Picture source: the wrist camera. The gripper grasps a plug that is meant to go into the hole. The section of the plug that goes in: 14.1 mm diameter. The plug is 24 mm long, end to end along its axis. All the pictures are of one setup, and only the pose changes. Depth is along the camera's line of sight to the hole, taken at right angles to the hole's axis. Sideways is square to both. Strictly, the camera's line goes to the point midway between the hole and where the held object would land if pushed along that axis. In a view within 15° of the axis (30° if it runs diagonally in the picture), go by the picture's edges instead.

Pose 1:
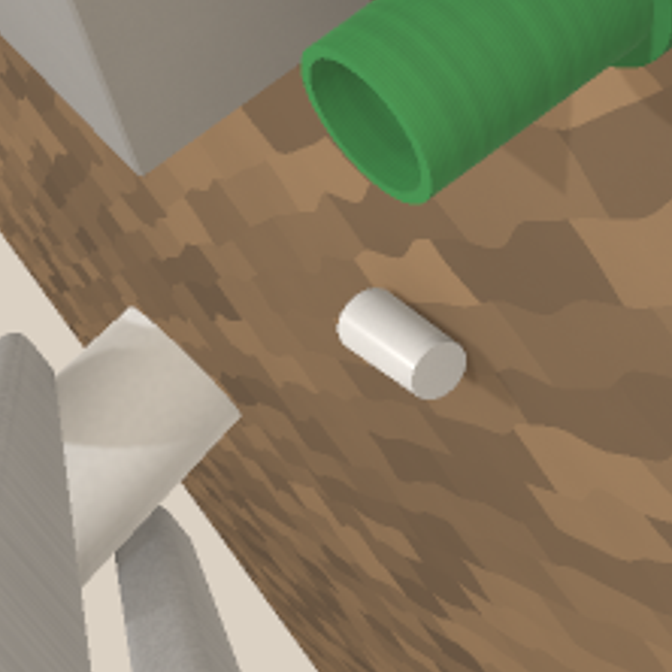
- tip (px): (184, 361)

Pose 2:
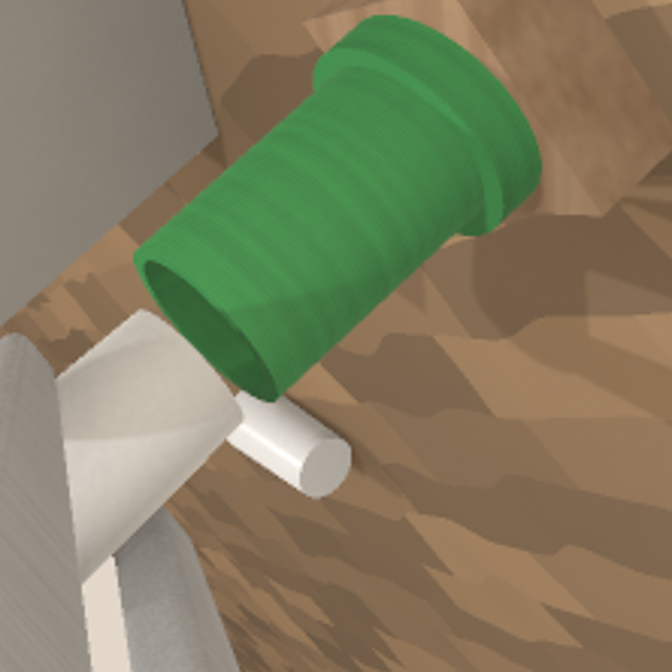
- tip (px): (189, 366)

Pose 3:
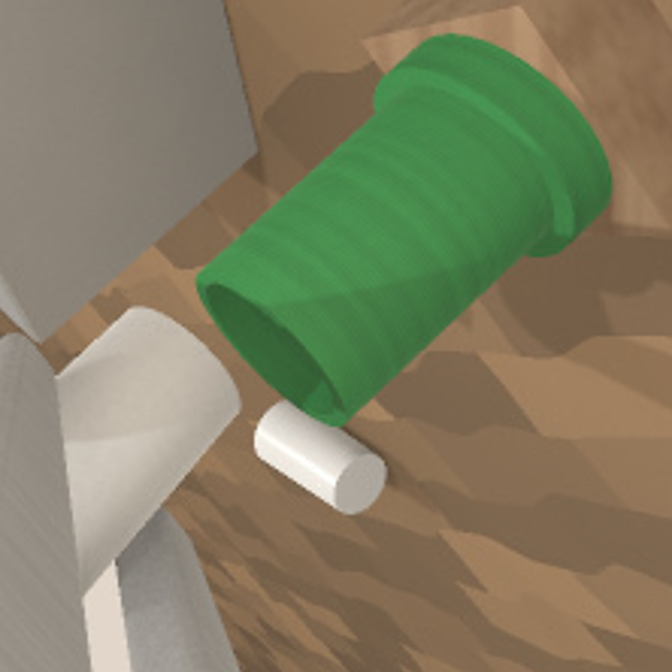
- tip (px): (181, 362)

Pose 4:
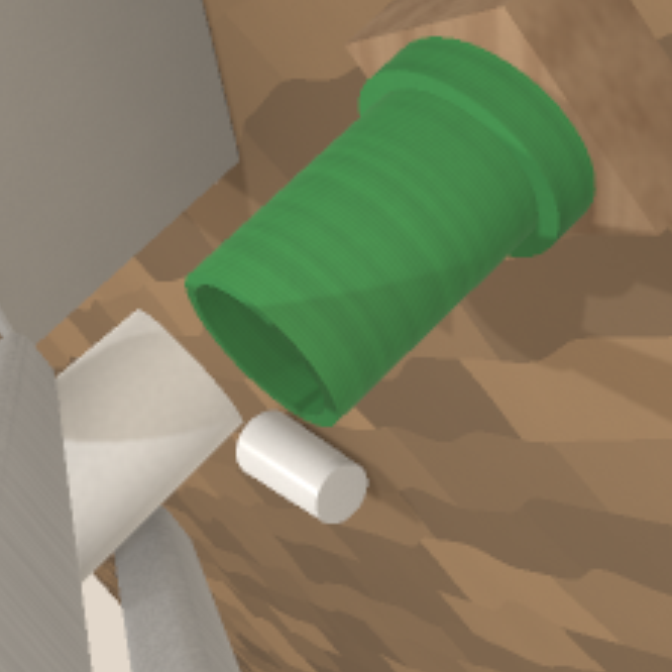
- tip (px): (189, 366)

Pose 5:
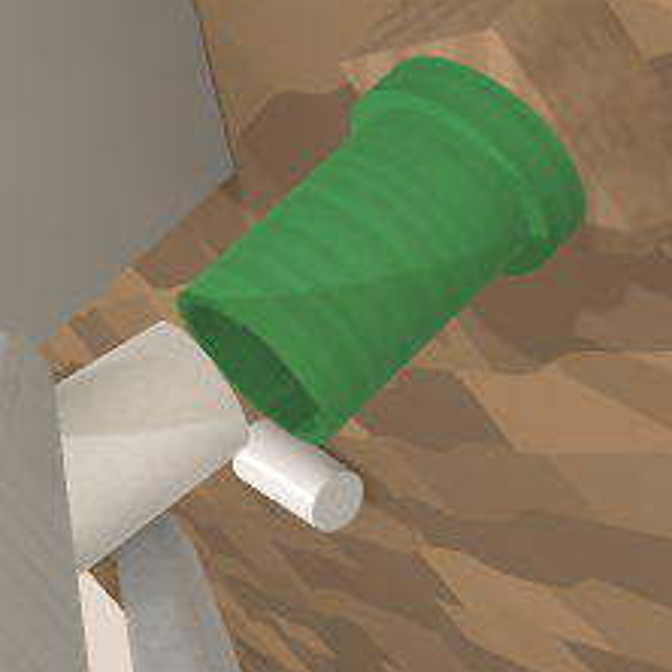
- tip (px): (200, 384)

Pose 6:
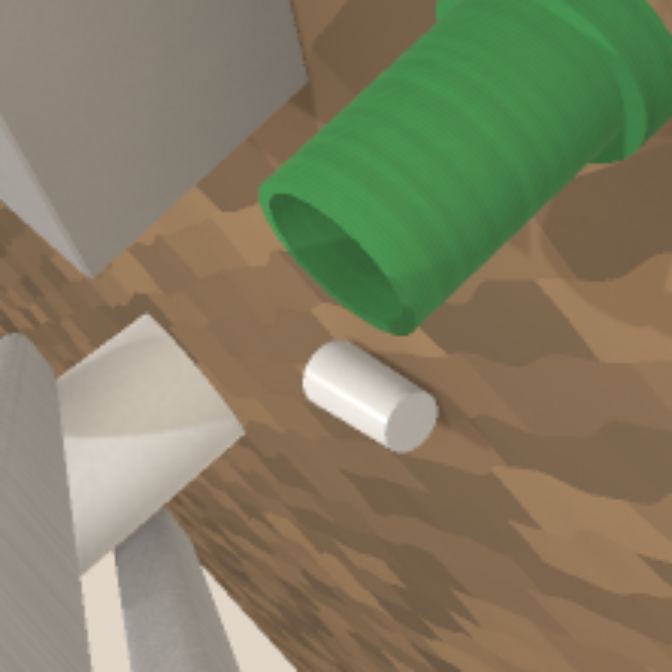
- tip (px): (194, 373)

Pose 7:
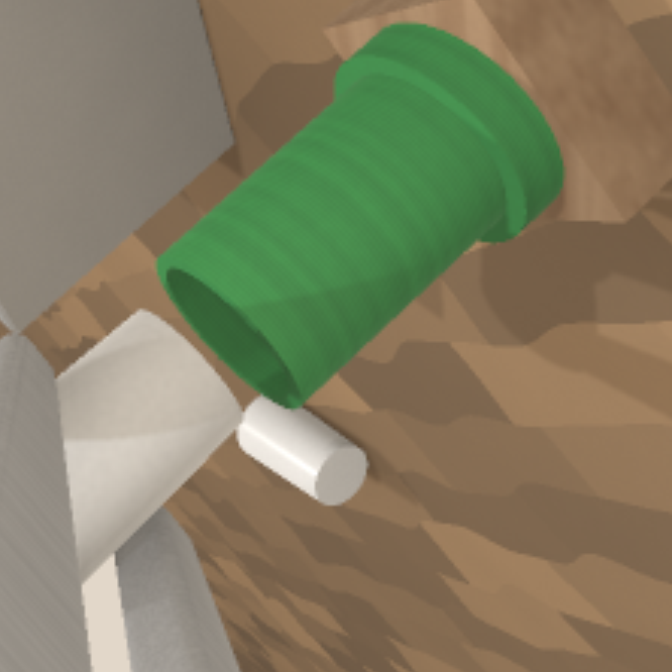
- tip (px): (189, 366)
